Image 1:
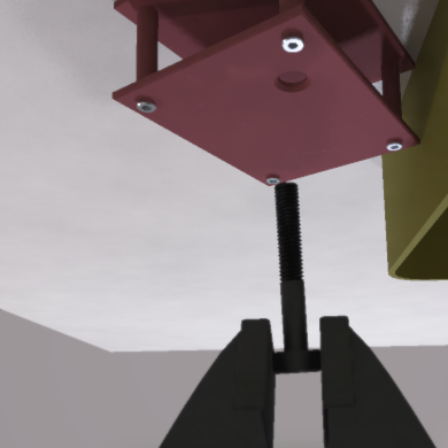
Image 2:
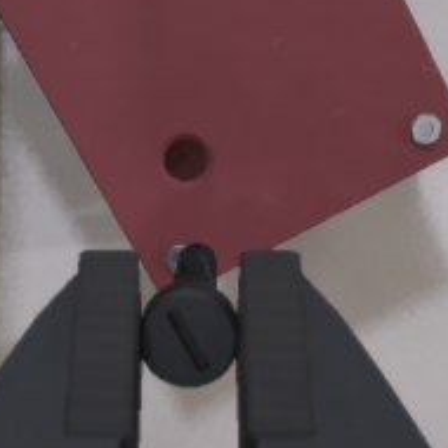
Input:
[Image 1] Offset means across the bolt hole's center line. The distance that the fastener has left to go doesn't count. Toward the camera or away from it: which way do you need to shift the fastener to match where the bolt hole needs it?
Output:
Away
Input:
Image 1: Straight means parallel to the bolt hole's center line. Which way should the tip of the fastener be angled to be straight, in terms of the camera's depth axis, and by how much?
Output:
Away from the camera, 3°
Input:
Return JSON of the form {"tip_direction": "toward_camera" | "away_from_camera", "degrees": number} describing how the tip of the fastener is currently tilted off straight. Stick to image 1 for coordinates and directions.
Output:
{"tip_direction": "toward_camera", "degrees": 3}
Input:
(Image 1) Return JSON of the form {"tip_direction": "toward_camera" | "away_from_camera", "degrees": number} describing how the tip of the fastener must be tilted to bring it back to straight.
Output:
{"tip_direction": "away_from_camera", "degrees": 3}
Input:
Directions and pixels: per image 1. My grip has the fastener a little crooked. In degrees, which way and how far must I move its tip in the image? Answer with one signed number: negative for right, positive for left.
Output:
-2°
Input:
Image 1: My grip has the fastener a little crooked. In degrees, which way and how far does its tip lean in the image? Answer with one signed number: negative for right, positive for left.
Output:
2°
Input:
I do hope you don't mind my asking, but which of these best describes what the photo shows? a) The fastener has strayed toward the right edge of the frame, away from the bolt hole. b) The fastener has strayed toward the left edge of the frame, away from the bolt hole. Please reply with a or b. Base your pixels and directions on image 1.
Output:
b
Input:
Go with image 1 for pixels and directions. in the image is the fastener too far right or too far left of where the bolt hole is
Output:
too far left
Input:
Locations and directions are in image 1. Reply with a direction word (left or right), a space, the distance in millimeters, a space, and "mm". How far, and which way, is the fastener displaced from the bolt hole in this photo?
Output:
left 2.0 mm
